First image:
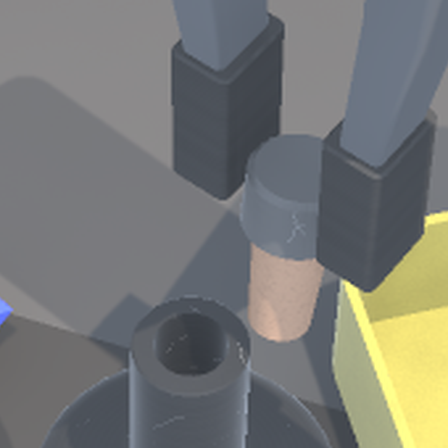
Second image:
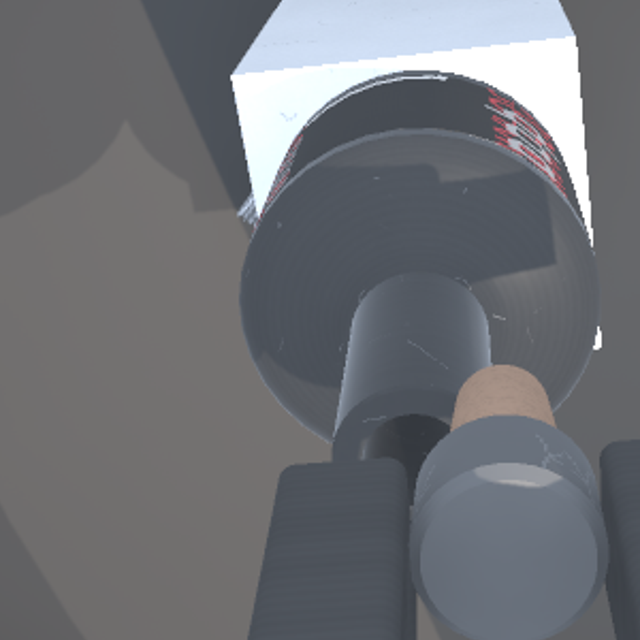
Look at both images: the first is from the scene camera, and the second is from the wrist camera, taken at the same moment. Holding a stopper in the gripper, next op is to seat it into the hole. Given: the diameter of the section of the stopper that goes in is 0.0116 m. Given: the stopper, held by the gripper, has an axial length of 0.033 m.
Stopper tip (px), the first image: [279, 317]
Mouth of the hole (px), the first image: [191, 344]
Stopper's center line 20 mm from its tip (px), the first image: [292, 228]
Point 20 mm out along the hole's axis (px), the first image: [193, 268]
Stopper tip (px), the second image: [502, 408]
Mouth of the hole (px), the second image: [414, 460]
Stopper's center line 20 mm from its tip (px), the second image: [505, 491]
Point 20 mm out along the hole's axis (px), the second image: [410, 566]
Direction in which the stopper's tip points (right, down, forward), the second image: [-0.01, -0.25, 0.97]
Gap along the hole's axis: 6 mm
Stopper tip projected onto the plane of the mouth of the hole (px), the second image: [499, 382]
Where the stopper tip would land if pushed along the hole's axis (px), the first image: [277, 339]
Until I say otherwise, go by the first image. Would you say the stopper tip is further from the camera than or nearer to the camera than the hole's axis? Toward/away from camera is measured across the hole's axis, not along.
Further
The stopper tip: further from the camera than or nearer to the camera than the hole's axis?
Further
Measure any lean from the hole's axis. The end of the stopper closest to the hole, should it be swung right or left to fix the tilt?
It should be swung right.
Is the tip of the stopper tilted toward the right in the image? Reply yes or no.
no
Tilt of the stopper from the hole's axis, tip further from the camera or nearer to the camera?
Nearer
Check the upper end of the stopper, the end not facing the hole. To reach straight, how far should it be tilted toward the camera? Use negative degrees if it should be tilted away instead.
6°
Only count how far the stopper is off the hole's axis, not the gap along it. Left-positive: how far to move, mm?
14 mm
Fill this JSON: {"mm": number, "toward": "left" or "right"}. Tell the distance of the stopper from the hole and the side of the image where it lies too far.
{"mm": 14, "toward": "right"}
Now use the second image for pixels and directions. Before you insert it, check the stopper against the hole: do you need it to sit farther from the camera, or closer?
Farther
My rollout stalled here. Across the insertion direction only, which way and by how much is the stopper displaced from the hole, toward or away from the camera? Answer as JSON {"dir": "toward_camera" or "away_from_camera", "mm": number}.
{"dir": "toward_camera", "mm": 10}
